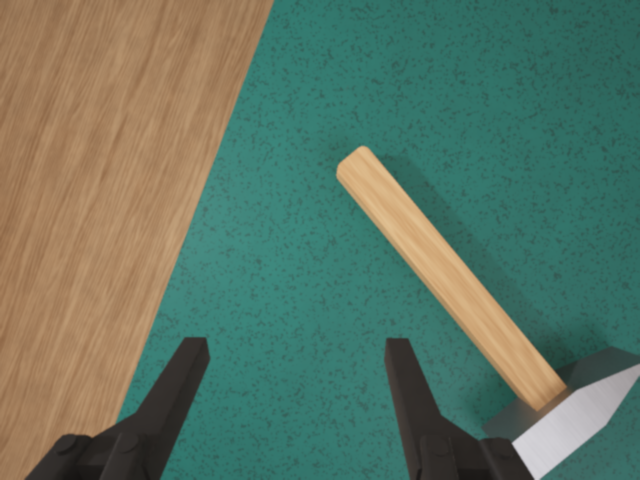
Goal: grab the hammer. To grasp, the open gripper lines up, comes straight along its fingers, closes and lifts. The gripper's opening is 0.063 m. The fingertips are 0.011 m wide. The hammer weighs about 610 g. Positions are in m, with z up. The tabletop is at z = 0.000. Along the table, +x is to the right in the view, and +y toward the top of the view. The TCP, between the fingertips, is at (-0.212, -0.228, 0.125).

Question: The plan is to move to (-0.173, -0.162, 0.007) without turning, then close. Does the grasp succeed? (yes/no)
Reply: no

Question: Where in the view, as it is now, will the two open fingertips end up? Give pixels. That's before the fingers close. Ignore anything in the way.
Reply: (320, 201) and (409, 201)

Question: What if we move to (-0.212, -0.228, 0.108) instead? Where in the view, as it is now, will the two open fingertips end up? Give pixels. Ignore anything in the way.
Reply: (223, 335) and (377, 336)

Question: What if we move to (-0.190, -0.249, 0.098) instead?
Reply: (279, 377) and (423, 378)

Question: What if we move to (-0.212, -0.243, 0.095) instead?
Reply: (231, 360) and (372, 360)

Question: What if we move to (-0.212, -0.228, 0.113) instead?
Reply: (219, 339) and (379, 339)

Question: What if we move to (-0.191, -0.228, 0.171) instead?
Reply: (229, 416) and (518, 418)

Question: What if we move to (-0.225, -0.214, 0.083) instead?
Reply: (212, 291) and (342, 291)

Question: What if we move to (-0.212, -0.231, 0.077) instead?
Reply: (241, 323) and (367, 323)
